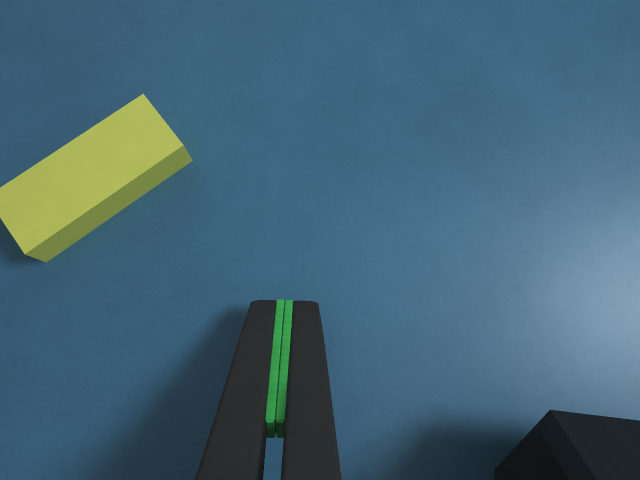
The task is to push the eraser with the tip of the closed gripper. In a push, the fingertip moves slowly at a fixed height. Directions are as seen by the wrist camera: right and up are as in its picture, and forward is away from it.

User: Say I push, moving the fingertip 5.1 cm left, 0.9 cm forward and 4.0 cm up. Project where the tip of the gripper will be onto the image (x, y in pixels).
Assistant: (111, 165)

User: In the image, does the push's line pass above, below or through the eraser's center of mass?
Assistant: Above it

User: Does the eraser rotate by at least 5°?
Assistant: Yes.

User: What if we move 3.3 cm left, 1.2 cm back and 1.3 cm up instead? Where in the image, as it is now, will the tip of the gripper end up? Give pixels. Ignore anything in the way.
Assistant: (146, 260)
